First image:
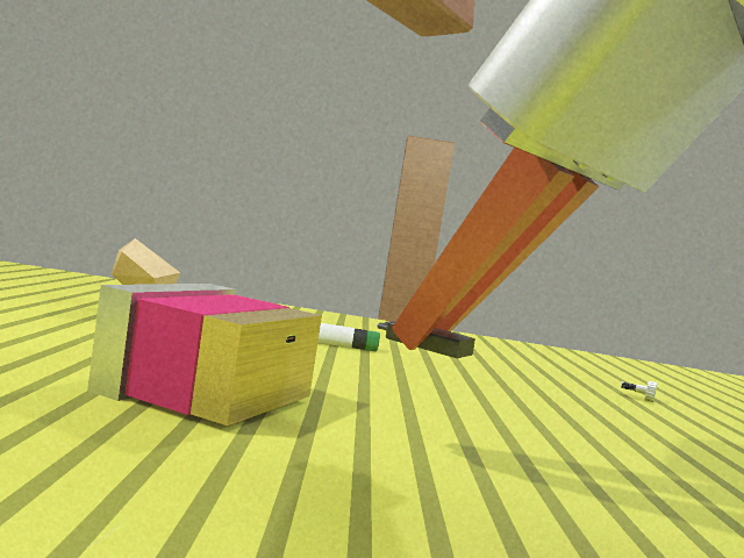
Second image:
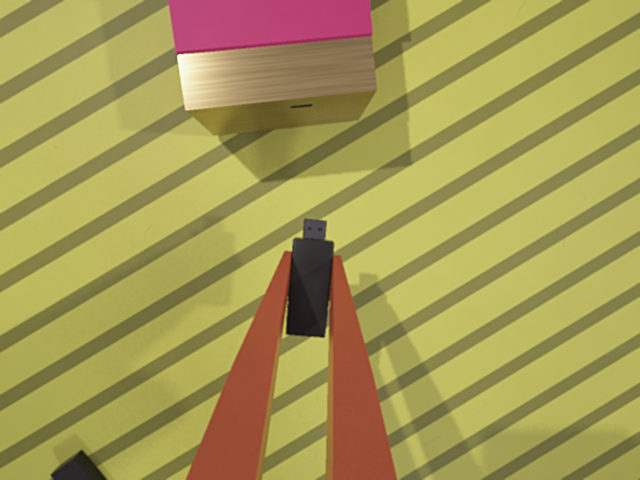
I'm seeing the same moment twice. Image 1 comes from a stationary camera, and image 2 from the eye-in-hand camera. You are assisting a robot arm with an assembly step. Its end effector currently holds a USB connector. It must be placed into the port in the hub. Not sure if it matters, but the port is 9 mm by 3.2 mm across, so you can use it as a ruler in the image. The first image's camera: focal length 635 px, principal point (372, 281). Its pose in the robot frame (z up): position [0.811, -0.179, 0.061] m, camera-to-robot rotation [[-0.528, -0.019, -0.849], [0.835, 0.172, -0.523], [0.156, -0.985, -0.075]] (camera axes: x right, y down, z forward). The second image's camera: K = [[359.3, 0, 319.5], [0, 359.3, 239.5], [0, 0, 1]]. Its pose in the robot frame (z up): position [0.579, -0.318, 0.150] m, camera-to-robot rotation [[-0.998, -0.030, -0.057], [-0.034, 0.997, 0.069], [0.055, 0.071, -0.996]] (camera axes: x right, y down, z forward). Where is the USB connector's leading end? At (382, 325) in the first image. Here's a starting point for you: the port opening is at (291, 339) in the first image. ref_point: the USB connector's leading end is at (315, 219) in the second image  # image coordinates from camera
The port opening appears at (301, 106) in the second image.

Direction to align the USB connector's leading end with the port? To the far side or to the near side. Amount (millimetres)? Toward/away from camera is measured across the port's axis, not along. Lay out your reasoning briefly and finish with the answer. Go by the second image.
The second image: leading end at (315, 219), port at (301, 106)
The first image: leading end at (382, 325), port at (291, 339)
Let g be the gap along the axis, d the offset away from the second image's camera, and s the offset to the right in the second image
s ≈ 0.2 mm
In the second image it looks 37.9 mm out along the axis: 0.96 g + 0.28 d = 37.9
In the first image it looks -15.2 mm across the axis (down is positive): 0.97 d - 0.25 s = -15.2
Solving: g = 44.0 mm, d = -15.6 mm
Answer: Far side, 15.6 mm
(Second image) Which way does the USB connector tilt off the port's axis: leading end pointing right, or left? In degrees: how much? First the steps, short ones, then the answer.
Leading end at (315, 219)
30 mm back along its center line: (308, 302)
If it were straight, that would be at (325, 302)
The difference has a component of 17.2 px left
At about 2.77 px/mm, that's 17.2 / 2.77 = 6.2 mm
Its rear end leans asin(6.2 / 30) = 12° that way, so its leading end points right
Answer: Right, 12 degrees
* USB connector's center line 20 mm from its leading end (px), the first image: (420, 335)
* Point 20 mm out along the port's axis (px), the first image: (328, 348)
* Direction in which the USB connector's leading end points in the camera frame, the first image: [-0.80, -0.18, 0.57]
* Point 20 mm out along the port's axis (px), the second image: (307, 158)
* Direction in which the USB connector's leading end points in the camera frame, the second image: [0.09, -0.99, -0.08]
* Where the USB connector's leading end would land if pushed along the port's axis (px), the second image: (300, 92)
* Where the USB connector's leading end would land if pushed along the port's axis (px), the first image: (295, 306)
